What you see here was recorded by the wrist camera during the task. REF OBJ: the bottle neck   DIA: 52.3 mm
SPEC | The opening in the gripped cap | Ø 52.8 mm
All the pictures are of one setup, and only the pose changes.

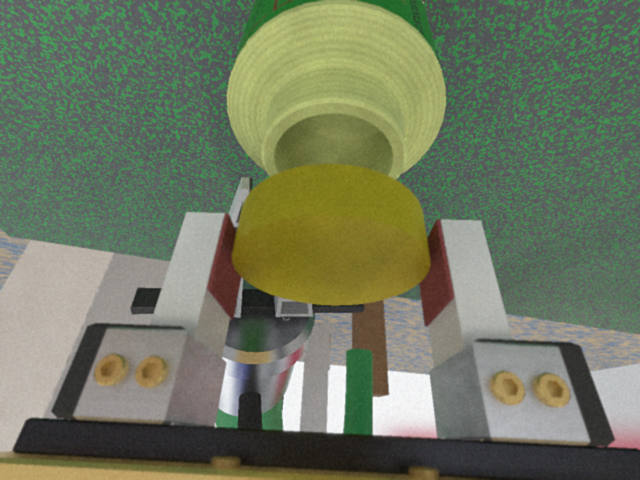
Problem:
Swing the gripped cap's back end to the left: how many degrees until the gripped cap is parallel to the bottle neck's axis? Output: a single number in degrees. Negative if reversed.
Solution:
0
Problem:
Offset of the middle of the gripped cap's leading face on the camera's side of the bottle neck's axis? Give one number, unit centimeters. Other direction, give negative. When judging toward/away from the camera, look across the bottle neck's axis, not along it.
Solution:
0.00
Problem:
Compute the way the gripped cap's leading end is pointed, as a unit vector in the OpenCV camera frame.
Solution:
[0.04, -0.85, 0.52]

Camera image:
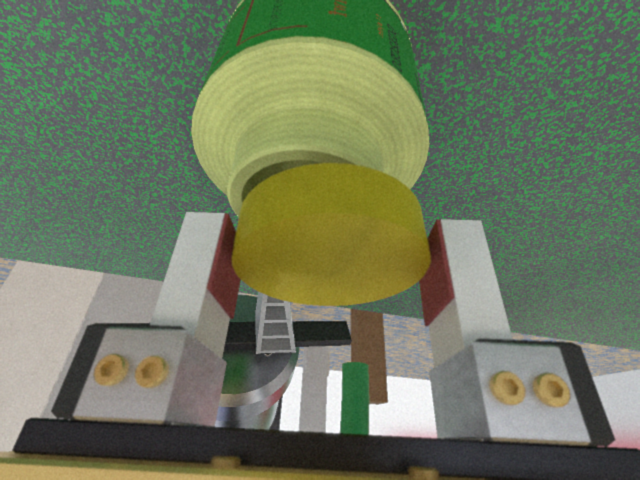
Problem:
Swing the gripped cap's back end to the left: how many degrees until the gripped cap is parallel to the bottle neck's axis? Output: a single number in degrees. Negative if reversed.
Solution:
2
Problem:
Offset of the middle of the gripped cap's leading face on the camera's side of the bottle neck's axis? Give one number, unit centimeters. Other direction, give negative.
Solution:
0.08
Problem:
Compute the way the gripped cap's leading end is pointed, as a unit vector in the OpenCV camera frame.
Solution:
[0.01, -0.85, 0.53]
